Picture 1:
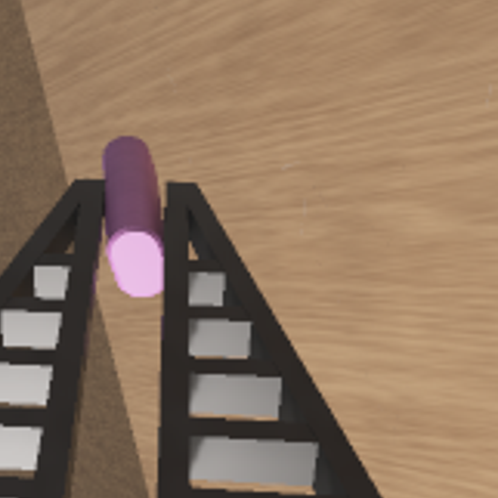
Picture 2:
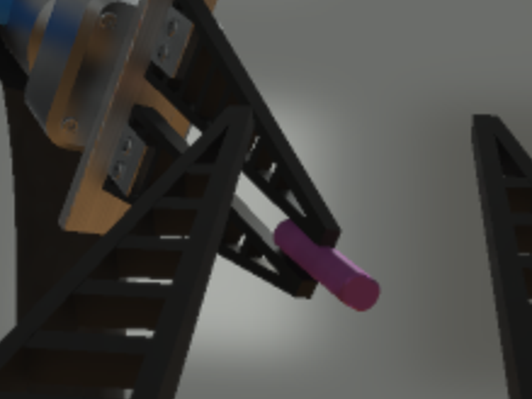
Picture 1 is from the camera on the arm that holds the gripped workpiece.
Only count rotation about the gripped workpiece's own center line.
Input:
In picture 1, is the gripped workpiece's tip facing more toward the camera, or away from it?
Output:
away
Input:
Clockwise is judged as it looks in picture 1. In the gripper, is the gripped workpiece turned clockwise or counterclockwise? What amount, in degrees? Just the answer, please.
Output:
counterclockwise, 17.6°
